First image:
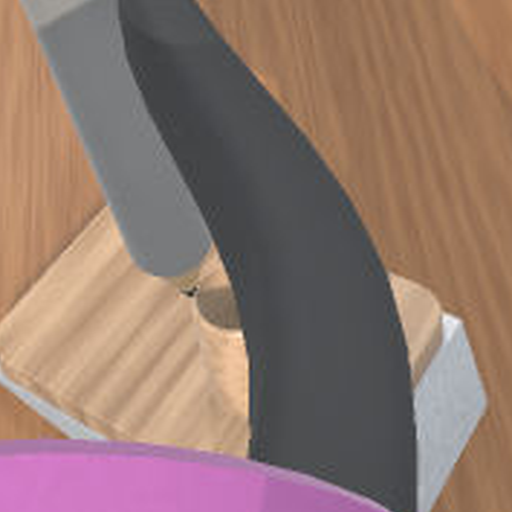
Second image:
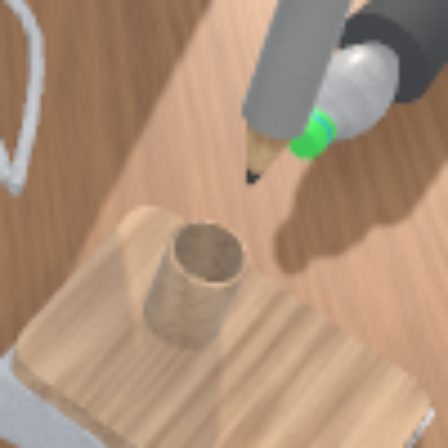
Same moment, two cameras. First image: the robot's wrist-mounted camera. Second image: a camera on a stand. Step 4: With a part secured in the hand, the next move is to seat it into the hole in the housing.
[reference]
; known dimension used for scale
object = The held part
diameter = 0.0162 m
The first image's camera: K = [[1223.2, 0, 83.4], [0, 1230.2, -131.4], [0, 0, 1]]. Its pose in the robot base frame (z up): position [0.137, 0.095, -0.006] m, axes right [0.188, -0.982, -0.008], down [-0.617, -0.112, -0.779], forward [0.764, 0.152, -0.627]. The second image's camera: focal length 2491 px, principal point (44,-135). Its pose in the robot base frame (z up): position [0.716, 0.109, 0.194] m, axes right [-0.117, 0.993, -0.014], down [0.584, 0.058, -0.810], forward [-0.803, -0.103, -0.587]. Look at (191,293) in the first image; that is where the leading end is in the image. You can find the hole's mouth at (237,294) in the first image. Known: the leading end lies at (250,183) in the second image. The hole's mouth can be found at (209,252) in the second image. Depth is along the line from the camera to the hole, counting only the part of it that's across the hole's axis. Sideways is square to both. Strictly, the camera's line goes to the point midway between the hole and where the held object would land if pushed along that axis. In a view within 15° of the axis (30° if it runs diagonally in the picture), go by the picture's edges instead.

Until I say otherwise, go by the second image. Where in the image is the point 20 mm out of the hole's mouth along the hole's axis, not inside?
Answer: (230,202)

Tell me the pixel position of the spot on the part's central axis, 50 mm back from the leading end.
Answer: (308,19)

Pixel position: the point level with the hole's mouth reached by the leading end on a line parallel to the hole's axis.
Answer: (235,218)

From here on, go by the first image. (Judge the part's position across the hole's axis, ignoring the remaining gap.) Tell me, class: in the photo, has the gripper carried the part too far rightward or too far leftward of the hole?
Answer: It has carried it too far leftward.

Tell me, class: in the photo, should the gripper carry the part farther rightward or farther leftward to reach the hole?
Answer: It should carry it farther rightward.

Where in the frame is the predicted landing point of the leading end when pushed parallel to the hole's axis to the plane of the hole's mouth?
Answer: (203,342)

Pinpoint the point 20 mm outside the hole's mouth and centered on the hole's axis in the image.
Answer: (221,226)

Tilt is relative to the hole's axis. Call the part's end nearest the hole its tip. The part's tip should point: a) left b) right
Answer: a

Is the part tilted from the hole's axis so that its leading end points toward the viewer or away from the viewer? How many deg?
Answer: away, 11°

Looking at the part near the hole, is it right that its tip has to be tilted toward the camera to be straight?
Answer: Yes

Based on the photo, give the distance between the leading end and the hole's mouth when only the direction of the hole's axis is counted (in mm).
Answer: 14.3 mm

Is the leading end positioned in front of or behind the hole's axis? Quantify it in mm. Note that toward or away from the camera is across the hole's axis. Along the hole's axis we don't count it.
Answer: in front, 9.8 mm

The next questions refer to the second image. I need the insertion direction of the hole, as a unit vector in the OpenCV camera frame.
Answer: [-0.20, 0.70, 0.69]

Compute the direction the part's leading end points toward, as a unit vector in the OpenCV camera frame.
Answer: [-0.22, 0.82, 0.52]

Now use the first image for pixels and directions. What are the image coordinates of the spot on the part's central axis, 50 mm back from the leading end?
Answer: (134,143)

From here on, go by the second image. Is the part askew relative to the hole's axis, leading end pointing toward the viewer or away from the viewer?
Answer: toward

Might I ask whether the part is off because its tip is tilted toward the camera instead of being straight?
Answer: Yes
